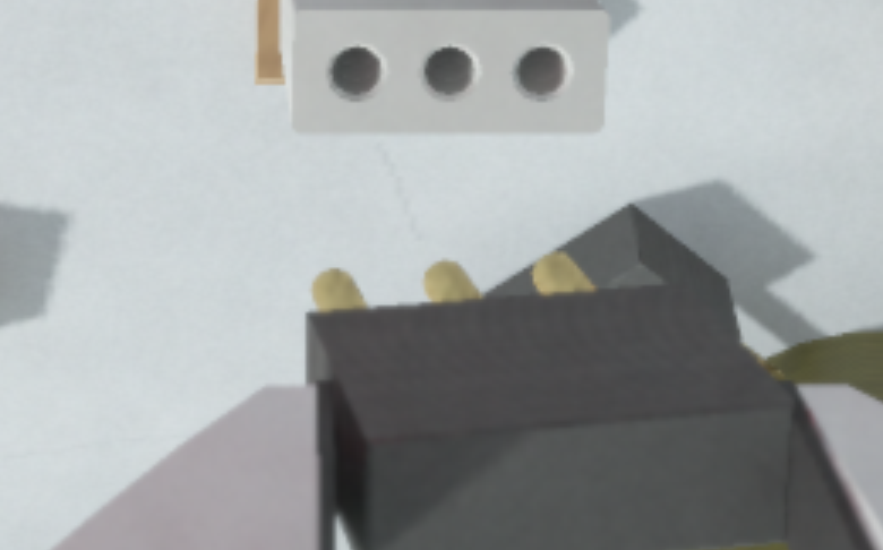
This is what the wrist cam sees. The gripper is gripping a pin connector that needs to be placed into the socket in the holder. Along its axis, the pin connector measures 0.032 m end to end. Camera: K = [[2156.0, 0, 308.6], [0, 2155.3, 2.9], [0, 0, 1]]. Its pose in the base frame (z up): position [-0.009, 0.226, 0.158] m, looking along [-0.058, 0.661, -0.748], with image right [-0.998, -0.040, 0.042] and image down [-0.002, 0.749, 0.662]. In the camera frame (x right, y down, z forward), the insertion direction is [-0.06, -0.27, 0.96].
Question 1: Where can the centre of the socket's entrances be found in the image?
(450,72)
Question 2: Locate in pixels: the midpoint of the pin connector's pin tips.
(444,280)
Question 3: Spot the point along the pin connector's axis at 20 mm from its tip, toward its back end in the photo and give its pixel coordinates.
(524,403)
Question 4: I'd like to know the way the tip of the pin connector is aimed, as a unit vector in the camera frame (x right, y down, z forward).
[-0.19, -0.26, 0.95]
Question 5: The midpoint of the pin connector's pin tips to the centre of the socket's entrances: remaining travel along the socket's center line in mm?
35.3 mm
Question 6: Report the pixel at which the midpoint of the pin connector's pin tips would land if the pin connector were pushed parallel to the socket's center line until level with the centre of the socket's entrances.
(397,119)
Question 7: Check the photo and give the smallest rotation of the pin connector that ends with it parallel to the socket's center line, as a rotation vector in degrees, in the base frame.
[-1, 7, 3]
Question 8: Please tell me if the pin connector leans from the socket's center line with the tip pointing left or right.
Left
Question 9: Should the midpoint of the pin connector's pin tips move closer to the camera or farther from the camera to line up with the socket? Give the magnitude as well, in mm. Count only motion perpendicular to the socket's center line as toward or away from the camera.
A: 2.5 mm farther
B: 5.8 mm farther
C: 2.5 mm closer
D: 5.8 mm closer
C
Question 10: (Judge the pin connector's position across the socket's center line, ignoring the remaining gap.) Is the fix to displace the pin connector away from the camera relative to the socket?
No
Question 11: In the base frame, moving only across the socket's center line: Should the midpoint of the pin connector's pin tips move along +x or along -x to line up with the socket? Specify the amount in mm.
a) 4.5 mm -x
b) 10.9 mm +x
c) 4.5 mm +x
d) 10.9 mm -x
a
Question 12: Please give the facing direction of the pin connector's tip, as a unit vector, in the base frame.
[0.13, 0.44, -0.89]
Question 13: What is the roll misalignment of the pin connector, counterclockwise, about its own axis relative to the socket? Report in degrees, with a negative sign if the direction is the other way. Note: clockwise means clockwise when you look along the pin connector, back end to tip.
1
